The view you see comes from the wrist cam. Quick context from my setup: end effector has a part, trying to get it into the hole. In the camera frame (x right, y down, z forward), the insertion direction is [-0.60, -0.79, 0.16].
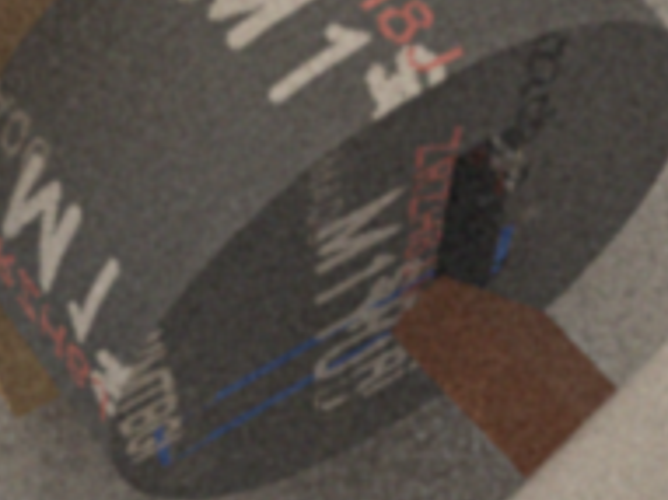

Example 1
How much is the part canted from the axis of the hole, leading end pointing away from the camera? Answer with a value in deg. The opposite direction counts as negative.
-2
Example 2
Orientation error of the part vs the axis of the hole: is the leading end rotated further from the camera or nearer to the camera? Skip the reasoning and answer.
Nearer
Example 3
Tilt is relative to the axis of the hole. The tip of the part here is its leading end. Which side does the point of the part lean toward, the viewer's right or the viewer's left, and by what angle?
The viewer's left, 5°
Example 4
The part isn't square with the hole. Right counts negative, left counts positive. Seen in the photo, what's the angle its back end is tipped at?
-5°
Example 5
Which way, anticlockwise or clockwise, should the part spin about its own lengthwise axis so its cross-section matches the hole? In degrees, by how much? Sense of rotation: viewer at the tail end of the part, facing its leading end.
33° clockwise
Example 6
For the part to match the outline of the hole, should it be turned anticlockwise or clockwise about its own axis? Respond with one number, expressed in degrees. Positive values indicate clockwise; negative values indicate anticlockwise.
+33
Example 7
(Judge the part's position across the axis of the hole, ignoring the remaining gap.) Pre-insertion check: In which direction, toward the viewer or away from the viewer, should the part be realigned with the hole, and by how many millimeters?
Toward the viewer, 8 mm
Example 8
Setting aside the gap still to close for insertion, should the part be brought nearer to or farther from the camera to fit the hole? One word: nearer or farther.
nearer
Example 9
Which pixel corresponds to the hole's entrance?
(469, 245)
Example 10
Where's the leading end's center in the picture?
(474, 319)
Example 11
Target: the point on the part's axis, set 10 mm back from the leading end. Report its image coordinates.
(541, 390)
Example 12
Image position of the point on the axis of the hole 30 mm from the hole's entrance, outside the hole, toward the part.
(660, 491)
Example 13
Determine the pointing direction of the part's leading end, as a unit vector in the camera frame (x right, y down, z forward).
[-0.67, -0.73, 0.13]
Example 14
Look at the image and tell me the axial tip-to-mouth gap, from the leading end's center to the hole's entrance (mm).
3
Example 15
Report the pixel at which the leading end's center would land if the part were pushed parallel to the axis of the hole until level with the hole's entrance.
(455, 294)
